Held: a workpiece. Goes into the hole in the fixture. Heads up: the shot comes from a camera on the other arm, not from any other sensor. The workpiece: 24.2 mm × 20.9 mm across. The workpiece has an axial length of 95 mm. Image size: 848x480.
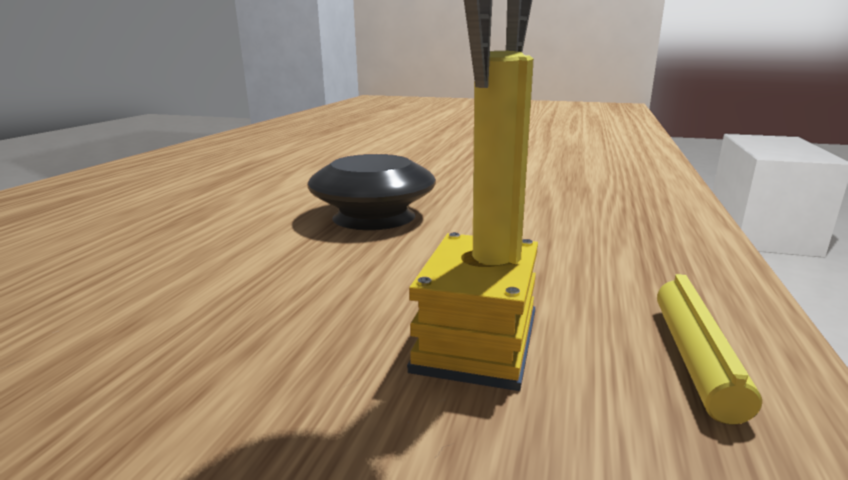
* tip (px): [493, 256]
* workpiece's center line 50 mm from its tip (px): [496, 159]
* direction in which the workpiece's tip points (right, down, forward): [0.02, 0.88, 0.48]
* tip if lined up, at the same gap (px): [483, 255]
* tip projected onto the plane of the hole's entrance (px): [493, 258]
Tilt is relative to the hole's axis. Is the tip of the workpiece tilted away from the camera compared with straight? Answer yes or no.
yes
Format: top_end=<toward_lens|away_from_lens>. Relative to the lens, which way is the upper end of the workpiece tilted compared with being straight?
top_end=toward_lens
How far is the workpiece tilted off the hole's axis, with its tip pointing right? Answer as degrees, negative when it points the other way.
1
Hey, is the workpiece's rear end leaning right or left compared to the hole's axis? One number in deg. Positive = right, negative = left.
-1
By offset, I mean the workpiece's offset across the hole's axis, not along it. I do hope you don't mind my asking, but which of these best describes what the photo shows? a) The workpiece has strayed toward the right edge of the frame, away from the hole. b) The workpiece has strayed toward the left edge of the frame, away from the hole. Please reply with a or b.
a
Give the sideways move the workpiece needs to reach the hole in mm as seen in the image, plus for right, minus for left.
-5.2 mm
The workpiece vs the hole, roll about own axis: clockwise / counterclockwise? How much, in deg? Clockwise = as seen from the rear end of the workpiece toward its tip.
clockwise, 21 degrees
